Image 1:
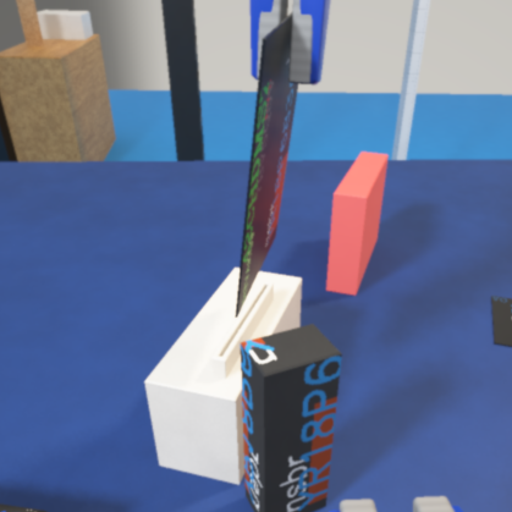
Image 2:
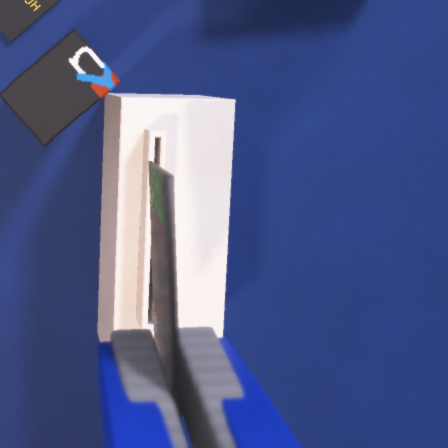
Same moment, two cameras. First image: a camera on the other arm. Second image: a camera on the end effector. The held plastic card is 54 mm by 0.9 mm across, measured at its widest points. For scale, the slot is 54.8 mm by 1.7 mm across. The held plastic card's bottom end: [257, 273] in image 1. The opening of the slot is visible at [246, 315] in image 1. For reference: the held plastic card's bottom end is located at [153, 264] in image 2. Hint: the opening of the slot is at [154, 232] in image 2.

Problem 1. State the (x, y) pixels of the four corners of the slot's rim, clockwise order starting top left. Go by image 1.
[264, 283], [268, 284], [222, 355], [218, 354]
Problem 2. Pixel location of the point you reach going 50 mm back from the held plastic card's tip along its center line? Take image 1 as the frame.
[273, 145]
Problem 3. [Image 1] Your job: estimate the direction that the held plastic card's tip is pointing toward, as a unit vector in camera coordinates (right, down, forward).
[-0.16, 0.71, 0.69]
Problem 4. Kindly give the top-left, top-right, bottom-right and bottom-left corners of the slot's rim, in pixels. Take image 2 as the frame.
[155, 140], [160, 140], [153, 322], [147, 322]
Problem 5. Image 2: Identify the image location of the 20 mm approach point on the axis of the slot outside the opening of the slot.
[169, 252]
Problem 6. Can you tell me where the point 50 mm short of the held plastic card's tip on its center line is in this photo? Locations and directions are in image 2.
[162, 317]
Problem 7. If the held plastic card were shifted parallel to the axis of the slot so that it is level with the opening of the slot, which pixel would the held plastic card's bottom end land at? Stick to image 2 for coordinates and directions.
[141, 246]
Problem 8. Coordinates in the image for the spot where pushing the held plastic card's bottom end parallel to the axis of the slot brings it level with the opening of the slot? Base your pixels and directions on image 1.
[257, 311]
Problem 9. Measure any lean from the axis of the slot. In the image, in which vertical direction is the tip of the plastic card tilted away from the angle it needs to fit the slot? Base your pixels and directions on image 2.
Down
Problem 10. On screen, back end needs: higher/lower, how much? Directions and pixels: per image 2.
Lower, 7°
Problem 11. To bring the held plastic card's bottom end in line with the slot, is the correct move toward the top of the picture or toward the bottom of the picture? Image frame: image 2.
Up
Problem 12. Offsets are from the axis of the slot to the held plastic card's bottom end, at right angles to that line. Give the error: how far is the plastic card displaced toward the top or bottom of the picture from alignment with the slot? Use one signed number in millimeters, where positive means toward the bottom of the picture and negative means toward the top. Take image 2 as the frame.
+4.0 mm
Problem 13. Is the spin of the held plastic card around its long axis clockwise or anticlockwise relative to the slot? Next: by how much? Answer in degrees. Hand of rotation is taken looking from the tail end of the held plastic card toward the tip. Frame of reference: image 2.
Anticlockwise, 3°
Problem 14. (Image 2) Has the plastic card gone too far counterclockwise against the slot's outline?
Yes
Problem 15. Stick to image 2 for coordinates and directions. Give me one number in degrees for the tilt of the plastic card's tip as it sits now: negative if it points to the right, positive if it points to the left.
-9°
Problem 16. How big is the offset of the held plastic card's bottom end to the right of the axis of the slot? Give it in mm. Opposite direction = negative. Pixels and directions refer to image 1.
4.6
